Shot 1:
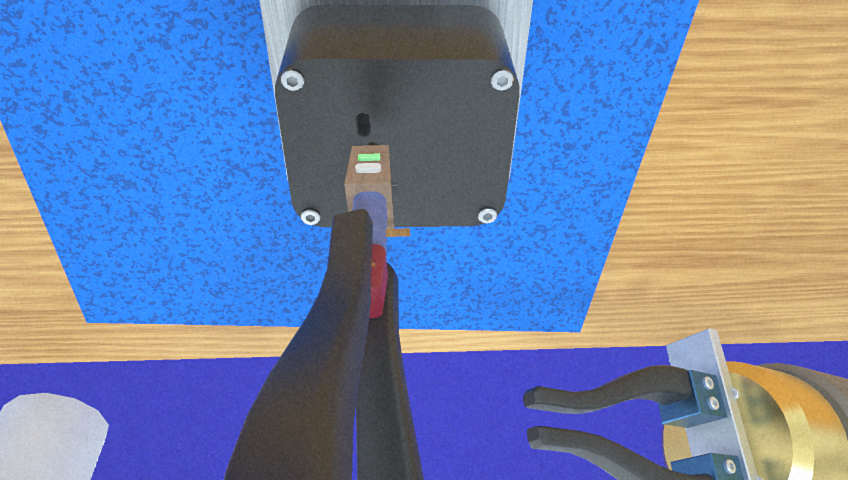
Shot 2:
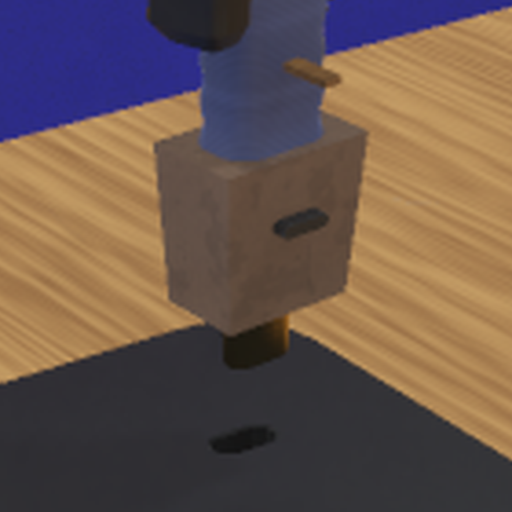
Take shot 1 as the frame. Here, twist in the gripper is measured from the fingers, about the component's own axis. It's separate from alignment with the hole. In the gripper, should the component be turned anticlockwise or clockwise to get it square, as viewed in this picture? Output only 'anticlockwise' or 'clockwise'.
anticlockwise
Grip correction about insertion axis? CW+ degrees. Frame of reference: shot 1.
-15°
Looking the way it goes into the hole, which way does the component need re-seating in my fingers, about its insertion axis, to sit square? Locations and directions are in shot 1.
Counterclockwise
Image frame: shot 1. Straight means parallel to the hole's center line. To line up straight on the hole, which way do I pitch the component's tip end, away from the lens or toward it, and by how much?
Away from the lens, 2°
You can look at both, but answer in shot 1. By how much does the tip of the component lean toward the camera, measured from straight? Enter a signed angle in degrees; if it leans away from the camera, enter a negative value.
2°
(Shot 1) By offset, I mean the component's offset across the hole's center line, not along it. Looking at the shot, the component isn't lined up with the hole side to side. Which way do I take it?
Left
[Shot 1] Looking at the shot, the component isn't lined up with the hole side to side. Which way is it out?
Right
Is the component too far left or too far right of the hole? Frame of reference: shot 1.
right
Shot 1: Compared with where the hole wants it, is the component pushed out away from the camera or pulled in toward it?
Pushed out
